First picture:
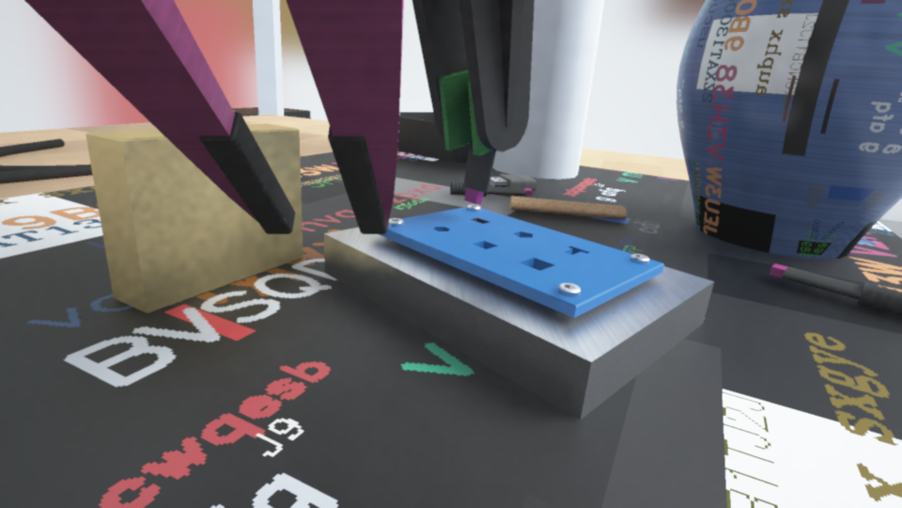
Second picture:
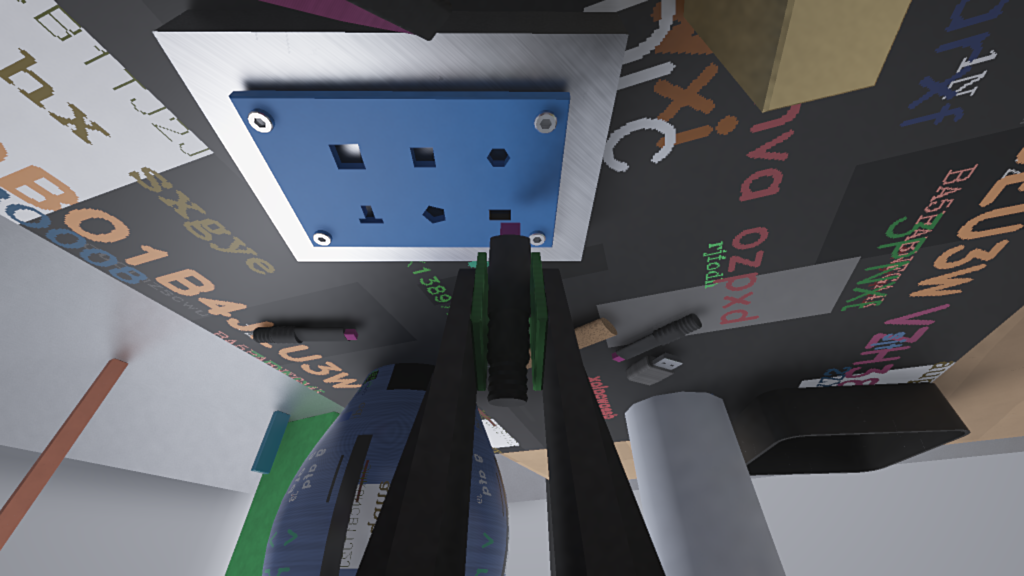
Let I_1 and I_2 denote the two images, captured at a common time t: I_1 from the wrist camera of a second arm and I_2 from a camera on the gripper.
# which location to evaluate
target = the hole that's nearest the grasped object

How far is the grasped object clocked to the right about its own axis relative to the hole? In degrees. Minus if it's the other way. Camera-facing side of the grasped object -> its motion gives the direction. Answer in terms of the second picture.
0
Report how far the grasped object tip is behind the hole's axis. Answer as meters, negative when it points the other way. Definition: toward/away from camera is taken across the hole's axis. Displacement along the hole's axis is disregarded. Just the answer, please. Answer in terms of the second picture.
-0.0014
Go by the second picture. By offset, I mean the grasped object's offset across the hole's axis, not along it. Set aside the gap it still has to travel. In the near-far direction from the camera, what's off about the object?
It's too near the camera.
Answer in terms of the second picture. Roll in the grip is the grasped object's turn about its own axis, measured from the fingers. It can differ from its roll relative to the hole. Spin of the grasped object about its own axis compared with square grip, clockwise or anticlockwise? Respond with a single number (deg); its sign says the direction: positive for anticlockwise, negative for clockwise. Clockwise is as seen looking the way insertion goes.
0
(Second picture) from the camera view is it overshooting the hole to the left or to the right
to the right
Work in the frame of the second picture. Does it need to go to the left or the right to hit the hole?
left
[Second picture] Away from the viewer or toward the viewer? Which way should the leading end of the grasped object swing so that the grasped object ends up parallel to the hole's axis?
away
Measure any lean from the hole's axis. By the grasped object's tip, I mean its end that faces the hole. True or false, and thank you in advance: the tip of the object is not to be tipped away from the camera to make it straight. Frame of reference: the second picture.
False
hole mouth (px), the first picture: (480, 220)
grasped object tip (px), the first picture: (472, 202)
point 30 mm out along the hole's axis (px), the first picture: (488, 137)
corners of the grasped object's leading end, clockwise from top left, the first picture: (464, 200), (470, 200), (481, 204), (475, 204)
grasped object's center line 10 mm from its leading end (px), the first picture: (477, 175)
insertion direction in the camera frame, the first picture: [-0.07, 0.94, 0.33]
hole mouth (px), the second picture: (500, 214)
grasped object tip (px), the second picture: (510, 225)
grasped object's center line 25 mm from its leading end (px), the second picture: (509, 301)
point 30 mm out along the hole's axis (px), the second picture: (497, 293)
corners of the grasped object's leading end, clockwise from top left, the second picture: (500, 222), (520, 222), (520, 229), (500, 229)
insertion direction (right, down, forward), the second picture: [0.00, -0.78, 0.63]
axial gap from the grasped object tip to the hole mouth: 0.0063 m
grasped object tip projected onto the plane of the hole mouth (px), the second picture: (510, 211)
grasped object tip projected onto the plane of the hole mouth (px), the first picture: (471, 219)
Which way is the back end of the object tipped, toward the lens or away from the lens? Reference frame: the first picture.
Away from the lens
